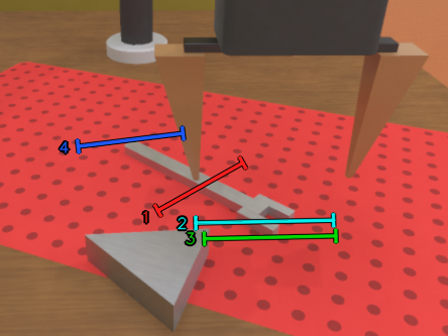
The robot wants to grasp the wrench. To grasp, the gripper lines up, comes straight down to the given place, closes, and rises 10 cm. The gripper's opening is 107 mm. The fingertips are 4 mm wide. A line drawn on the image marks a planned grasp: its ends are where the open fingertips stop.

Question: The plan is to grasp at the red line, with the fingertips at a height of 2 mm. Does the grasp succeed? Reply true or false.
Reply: true
